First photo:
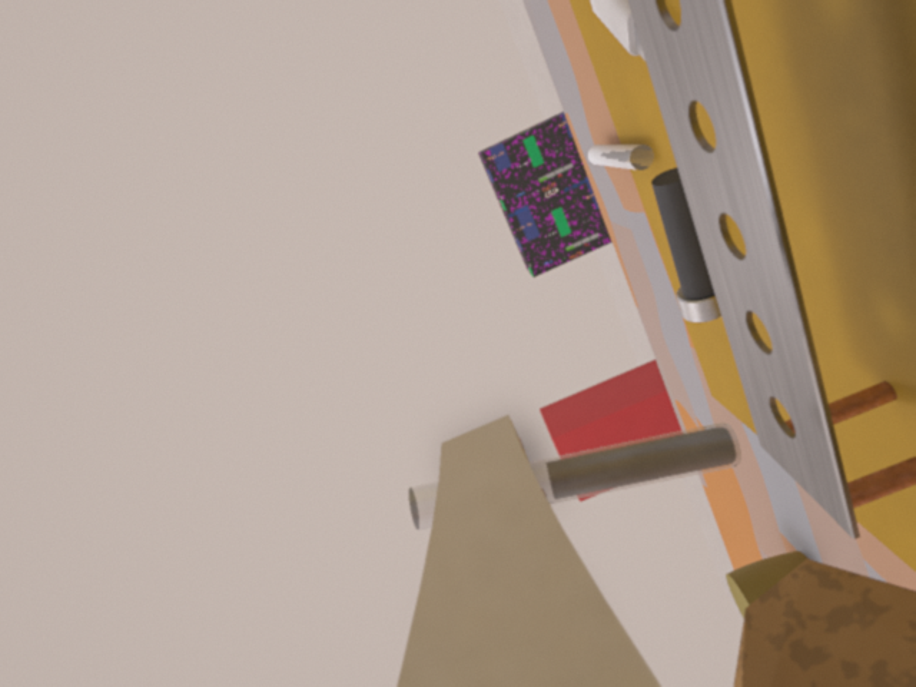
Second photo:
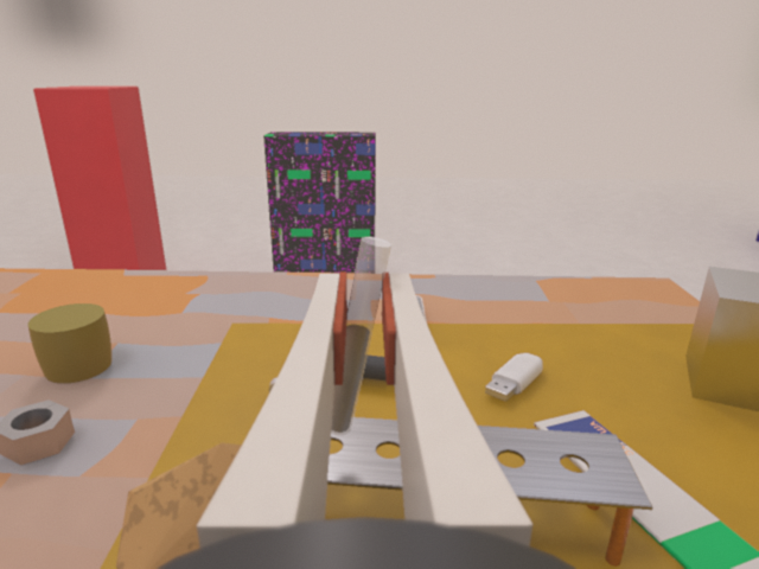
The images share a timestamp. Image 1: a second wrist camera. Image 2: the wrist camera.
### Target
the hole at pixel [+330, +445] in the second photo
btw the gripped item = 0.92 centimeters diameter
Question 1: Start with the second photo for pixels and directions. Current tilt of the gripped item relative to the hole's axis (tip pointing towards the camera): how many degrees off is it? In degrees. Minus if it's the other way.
1

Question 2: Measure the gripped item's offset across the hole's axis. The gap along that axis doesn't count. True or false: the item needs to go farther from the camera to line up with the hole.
True

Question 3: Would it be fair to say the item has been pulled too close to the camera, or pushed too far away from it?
pulled

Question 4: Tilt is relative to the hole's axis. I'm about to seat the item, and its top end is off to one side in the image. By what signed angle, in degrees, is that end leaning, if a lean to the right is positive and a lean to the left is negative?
11°

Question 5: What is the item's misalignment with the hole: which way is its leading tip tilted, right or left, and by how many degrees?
Left, 11 degrees
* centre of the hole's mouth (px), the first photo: (782, 417)
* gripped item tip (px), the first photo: (732, 443)
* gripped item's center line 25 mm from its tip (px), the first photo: (610, 468)
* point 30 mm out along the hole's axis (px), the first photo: (650, 471)
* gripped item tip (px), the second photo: (337, 428)
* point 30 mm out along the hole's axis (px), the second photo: (327, 374)
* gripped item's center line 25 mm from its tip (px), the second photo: (350, 364)
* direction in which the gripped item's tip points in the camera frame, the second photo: [-0.19, 0.92, 0.34]
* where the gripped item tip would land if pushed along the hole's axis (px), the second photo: (338, 459)
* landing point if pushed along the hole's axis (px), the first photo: (797, 417)
